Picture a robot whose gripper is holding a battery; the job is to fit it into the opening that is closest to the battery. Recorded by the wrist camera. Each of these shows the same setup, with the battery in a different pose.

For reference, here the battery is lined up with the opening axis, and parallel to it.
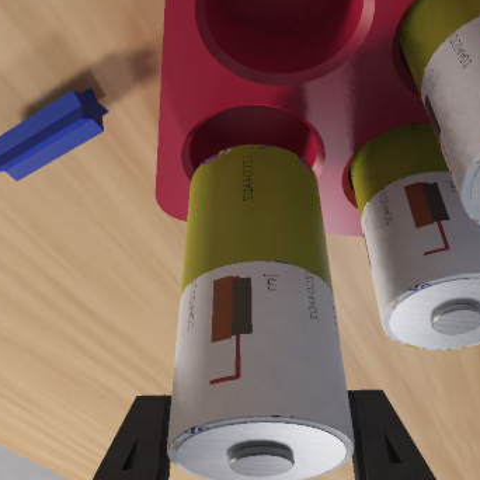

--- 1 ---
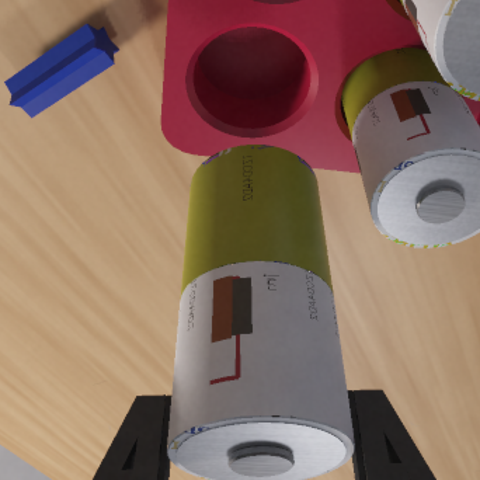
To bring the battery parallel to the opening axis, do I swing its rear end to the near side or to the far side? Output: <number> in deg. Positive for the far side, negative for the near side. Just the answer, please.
-5
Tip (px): [254, 189]
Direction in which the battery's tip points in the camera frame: [-0.02, -0.68, 0.74]
